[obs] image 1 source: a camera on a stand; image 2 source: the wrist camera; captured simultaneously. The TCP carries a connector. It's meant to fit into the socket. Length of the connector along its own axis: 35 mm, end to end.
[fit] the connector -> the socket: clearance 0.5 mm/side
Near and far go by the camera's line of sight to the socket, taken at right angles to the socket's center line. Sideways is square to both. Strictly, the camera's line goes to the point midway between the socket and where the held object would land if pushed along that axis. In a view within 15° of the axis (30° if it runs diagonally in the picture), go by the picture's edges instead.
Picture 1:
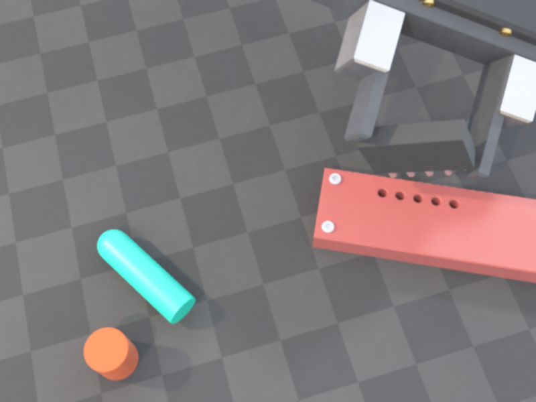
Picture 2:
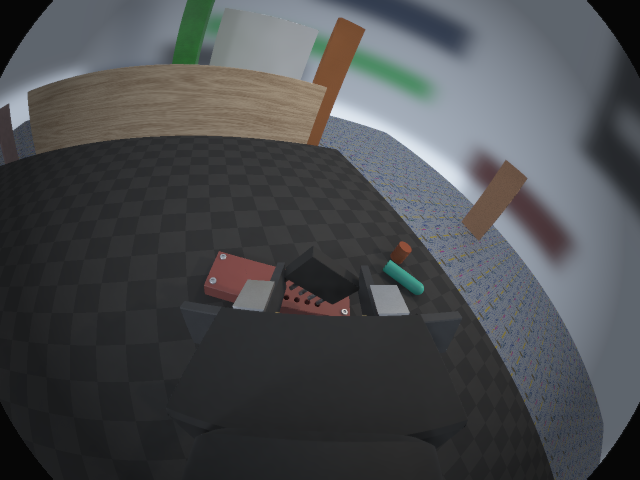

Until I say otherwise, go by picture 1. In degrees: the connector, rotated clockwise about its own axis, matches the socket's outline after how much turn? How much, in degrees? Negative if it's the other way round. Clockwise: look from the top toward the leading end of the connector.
0
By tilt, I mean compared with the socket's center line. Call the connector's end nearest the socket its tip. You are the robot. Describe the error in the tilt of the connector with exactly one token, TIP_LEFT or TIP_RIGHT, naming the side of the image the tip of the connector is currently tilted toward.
TIP_RIGHT
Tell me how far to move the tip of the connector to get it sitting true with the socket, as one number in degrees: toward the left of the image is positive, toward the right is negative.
23°
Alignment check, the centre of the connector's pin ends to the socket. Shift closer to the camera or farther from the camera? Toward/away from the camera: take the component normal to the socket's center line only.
closer
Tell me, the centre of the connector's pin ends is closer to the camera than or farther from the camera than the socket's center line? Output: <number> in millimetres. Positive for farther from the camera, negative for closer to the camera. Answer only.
+5.0
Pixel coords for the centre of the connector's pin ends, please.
[429, 172]
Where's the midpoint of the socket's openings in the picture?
[418, 198]
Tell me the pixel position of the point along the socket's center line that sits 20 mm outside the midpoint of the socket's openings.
[427, 178]
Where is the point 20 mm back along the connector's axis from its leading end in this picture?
[418, 151]
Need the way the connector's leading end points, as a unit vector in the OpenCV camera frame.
[0.44, 0.40, 0.80]
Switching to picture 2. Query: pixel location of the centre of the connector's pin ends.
[300, 293]
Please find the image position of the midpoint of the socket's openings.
[296, 299]
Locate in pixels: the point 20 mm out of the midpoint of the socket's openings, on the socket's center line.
[304, 285]
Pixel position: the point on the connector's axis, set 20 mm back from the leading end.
[320, 280]
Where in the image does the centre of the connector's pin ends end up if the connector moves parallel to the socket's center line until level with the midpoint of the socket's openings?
[294, 304]
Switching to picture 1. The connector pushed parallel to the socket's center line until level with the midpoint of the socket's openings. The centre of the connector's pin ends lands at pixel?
[422, 189]
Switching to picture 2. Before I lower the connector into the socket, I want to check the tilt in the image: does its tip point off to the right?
No
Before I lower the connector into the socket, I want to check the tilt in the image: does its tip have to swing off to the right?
Yes
